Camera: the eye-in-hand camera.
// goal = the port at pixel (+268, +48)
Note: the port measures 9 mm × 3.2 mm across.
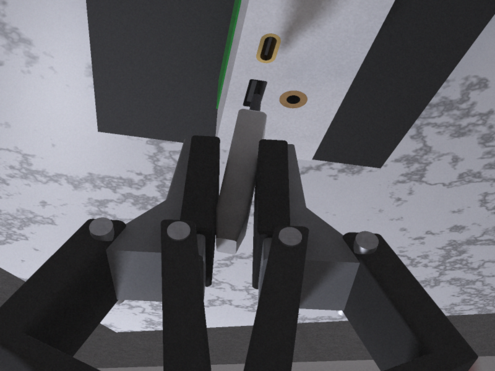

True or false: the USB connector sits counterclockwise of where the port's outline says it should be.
True.

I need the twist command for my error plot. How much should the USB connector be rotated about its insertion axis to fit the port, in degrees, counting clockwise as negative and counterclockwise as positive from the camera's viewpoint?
-8°

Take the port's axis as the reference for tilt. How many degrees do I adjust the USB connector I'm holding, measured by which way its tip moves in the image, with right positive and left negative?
-8°

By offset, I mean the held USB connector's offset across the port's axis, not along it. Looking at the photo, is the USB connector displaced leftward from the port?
Yes

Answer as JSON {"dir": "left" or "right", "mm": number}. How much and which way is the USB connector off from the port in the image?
{"dir": "left", "mm": 3}

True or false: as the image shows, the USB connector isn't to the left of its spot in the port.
False

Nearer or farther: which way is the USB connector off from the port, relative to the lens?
Farther

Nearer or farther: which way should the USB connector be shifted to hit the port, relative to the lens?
Nearer
